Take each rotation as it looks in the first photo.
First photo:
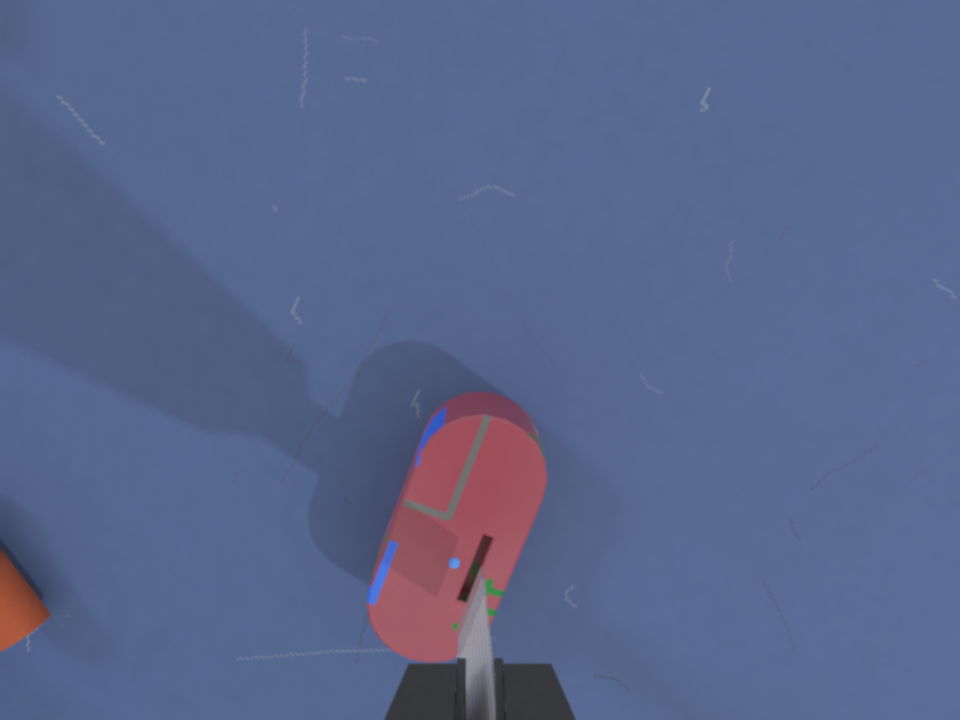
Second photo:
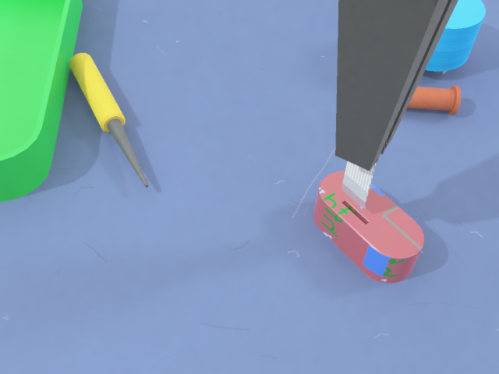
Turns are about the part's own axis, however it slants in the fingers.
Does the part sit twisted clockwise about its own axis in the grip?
Yes

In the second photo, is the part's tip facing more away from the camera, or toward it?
Away
